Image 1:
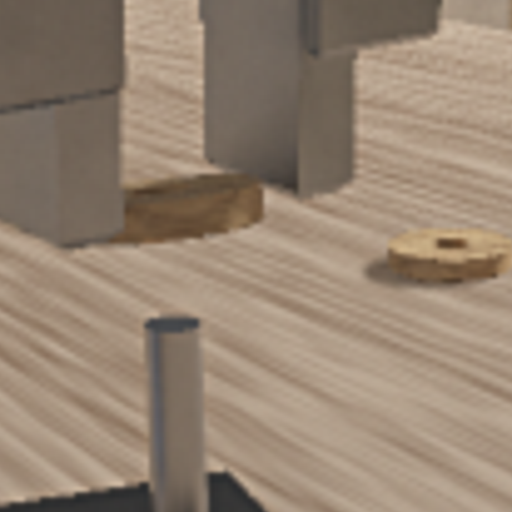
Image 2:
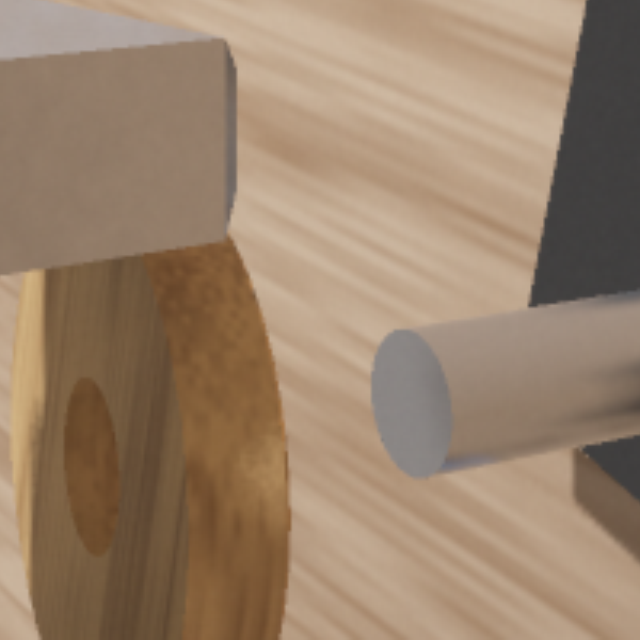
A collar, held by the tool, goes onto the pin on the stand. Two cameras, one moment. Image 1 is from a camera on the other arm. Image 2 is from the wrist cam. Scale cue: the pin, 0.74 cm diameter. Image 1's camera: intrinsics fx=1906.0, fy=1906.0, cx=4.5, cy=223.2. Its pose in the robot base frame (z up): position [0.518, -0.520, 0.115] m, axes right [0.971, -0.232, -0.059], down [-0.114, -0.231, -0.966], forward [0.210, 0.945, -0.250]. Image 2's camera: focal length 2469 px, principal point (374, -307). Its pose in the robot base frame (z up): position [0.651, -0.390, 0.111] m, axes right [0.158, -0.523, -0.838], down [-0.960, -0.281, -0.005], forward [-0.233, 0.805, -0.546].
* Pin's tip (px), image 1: (172, 324)
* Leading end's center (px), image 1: (161, 228)
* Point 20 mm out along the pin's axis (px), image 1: (166, 169)
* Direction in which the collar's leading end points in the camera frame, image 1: [0.11, 0.99, 0.13]
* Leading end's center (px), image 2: (186, 454)
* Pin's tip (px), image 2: (410, 403)
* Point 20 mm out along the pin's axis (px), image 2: (50, 469)
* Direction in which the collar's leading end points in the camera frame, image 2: [0.90, 0.02, 0.43]
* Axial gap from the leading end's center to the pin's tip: 13 mm
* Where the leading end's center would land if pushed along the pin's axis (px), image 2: (404, 414)
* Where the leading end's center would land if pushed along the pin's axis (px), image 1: (165, 324)
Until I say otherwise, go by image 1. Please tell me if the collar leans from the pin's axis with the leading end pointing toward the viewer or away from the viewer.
Toward
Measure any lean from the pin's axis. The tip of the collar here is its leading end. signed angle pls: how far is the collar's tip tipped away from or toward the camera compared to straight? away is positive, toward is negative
-7°
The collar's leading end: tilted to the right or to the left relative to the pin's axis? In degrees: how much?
Right, 4°
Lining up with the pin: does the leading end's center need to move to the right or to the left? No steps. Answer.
Right
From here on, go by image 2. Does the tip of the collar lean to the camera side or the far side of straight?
It leans to the camera side, by 7°.
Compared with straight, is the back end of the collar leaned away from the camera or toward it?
Away from the camera
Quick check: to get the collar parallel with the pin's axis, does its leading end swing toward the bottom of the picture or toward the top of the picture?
Up
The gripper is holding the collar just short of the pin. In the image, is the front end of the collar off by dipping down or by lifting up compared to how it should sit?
down
